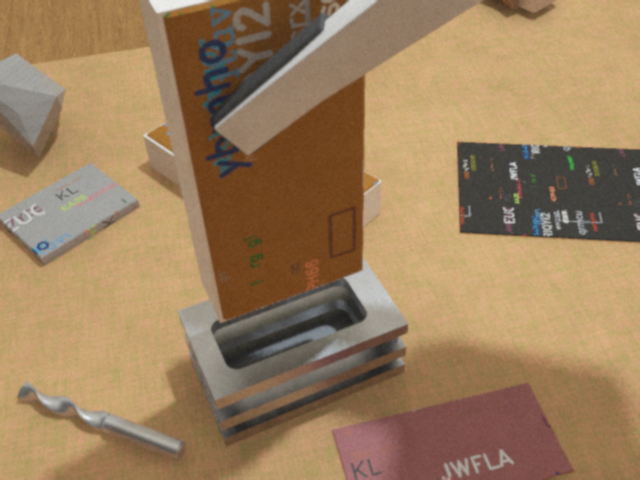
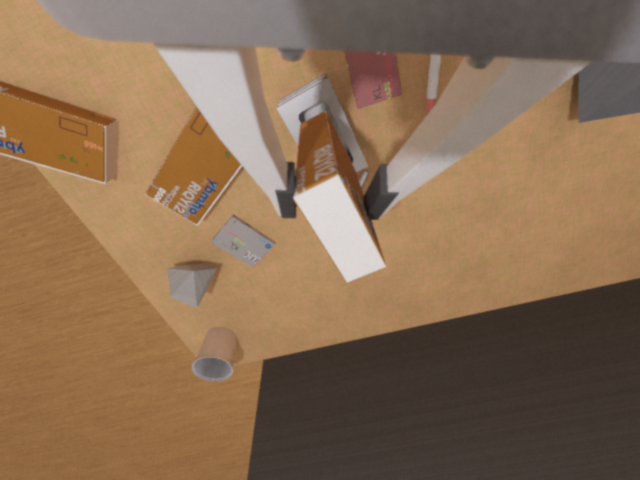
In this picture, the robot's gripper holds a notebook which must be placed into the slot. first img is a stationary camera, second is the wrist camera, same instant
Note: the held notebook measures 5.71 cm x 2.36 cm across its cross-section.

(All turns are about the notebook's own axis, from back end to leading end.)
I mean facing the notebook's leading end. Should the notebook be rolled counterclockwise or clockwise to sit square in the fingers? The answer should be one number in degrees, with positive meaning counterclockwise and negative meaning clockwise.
+30

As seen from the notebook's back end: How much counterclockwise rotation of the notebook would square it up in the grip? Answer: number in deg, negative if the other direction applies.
-30

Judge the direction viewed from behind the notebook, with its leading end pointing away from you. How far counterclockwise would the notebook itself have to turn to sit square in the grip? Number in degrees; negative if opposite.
-30

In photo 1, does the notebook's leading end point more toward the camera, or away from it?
Away
